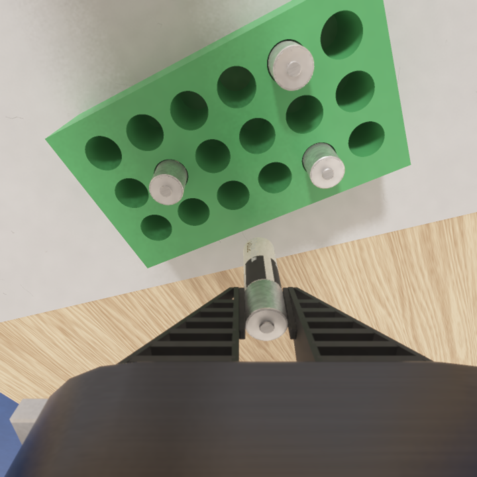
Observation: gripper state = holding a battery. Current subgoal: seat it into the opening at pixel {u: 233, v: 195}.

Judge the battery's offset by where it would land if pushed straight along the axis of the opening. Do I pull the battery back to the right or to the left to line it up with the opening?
left
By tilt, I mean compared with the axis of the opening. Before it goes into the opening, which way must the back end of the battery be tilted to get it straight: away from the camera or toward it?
The back end must be tilted 7.0° away from the camera.
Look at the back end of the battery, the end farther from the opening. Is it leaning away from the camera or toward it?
Toward it
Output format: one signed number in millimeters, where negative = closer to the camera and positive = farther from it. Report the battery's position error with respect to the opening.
19.6
